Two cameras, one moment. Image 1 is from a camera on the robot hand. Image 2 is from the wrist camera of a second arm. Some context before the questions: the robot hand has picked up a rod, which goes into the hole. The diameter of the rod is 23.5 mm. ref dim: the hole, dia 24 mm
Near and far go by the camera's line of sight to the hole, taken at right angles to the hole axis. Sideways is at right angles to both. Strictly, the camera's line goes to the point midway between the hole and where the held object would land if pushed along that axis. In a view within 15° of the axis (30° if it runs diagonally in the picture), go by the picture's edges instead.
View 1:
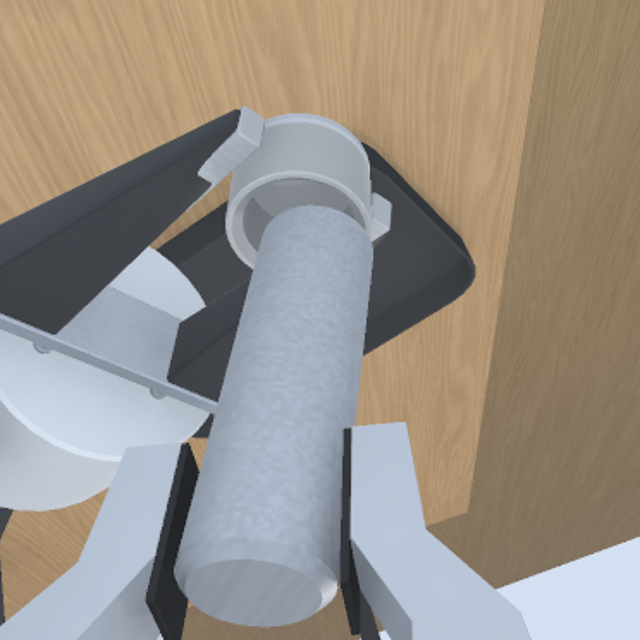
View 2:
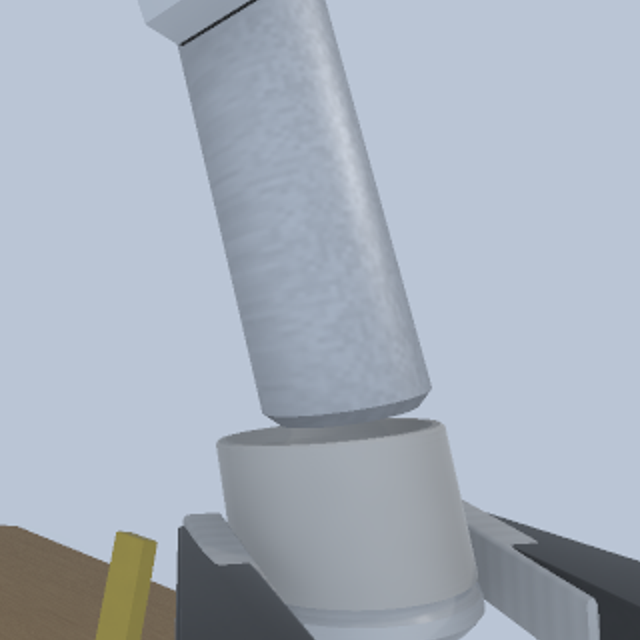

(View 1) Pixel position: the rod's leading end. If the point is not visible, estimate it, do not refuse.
(318, 244)
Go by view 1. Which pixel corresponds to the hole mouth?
(299, 231)
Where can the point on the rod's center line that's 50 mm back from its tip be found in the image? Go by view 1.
(284, 428)
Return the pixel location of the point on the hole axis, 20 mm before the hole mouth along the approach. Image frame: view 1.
(295, 296)
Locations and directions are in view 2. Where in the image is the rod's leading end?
(346, 413)
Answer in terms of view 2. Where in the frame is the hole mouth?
(324, 430)
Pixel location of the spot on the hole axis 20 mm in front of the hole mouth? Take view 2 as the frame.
(298, 292)
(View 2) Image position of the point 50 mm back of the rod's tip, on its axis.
(266, 93)
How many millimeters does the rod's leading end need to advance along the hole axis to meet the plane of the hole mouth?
1.9 mm
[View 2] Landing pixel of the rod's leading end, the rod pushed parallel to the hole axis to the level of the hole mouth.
(349, 426)
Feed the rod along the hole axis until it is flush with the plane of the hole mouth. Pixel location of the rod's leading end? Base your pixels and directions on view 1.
(318, 239)
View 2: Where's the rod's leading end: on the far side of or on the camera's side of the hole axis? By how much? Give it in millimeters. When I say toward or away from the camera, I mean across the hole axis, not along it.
Far side, 2.7 mm
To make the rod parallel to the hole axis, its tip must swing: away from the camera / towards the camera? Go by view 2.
Towards
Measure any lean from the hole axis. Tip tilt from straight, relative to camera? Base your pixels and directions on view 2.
4.1° away from the camera.
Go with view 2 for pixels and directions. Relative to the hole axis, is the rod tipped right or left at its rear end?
Left
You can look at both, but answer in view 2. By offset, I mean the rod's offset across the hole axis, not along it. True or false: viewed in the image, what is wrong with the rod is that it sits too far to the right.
True
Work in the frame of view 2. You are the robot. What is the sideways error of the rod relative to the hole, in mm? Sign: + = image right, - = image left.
+3.5 mm
